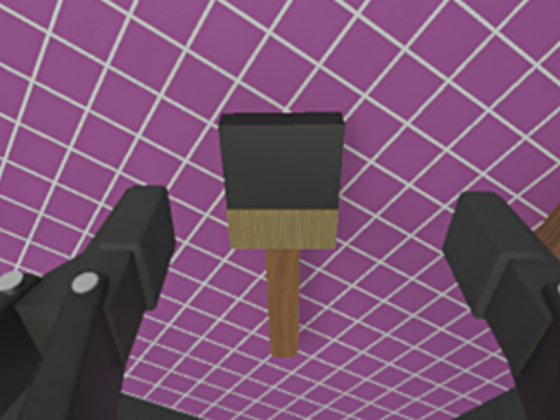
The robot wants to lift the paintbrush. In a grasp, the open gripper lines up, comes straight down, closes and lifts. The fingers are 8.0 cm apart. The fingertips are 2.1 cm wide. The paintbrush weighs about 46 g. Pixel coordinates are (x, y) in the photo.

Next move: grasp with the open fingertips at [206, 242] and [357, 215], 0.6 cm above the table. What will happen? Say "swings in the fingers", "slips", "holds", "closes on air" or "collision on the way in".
holds
